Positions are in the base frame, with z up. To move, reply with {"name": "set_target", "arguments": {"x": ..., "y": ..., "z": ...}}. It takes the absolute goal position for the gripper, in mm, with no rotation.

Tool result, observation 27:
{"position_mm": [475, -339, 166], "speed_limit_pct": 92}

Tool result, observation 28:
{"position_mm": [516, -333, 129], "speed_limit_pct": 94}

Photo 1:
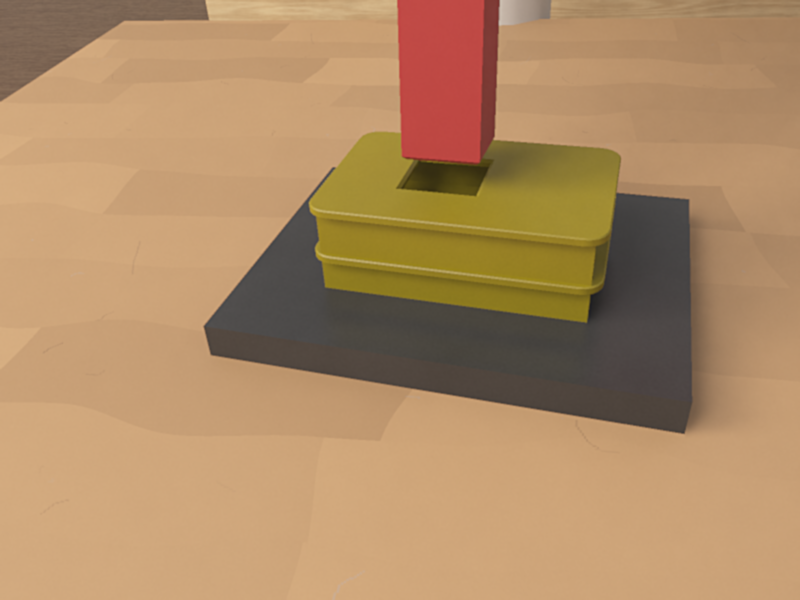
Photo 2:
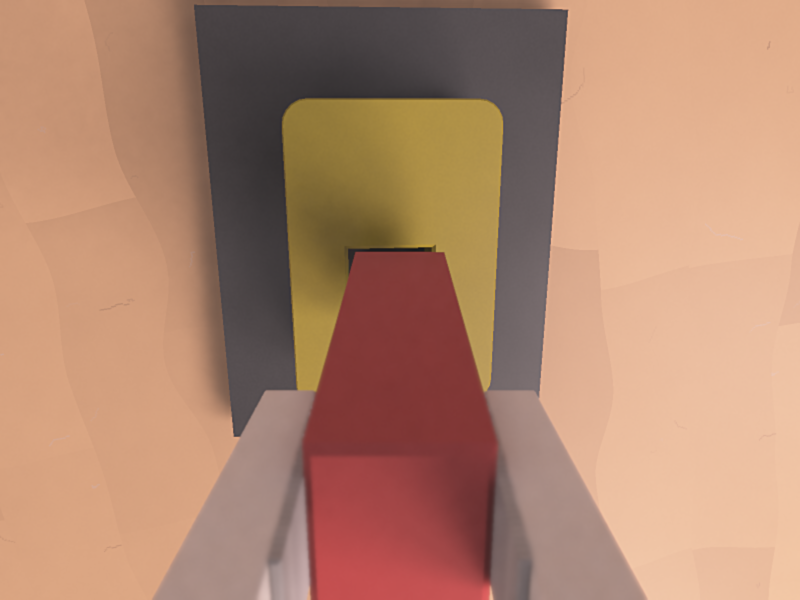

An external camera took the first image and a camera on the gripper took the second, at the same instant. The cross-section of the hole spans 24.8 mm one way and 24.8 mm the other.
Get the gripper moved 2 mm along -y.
{"name": "set_target", "arguments": {"x": 516, "y": -335, "z": 129}}

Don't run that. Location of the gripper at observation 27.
[475, -339, 166]

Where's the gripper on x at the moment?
516

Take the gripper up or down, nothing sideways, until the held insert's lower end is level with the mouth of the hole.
{"name": "set_target", "arguments": {"x": 516, "y": -333, "z": 120}}
